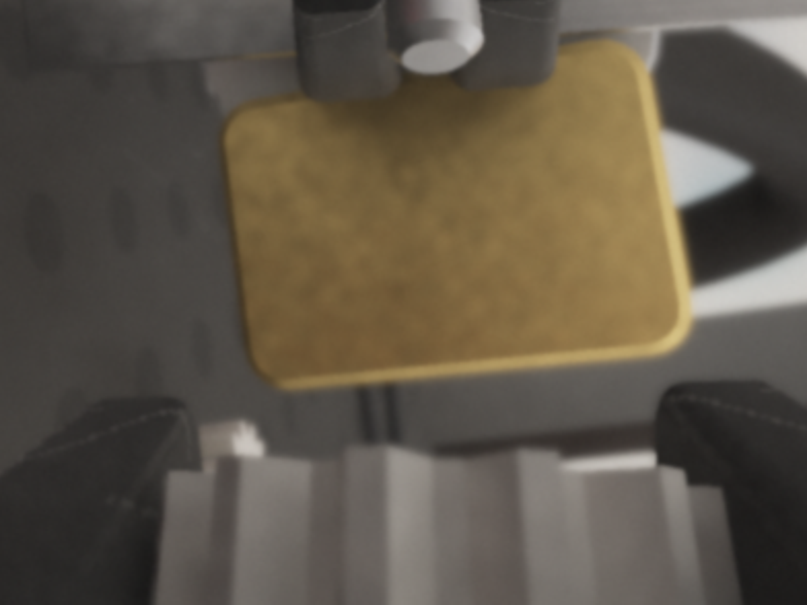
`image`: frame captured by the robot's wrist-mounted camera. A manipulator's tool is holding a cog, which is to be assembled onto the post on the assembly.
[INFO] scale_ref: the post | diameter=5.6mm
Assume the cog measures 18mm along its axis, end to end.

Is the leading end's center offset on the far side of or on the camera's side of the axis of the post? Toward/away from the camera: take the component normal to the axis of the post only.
Camera's side
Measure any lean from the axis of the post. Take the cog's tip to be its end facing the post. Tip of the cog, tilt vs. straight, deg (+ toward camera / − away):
-4°
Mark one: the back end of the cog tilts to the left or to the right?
left
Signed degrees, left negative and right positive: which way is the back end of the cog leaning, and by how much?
-2°
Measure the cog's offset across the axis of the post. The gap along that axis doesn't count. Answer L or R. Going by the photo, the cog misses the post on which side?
L
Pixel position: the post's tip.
[435, 57]
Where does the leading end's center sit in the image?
[431, 496]
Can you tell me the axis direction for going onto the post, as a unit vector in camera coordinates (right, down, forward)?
[-0.01, -0.90, 0.44]
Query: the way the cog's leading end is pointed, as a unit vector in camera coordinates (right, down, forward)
[0.04, -0.87, 0.50]
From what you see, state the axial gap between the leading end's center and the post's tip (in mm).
23 mm
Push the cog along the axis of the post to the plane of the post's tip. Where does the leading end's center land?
[402, 52]
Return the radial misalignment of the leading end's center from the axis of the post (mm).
2 mm
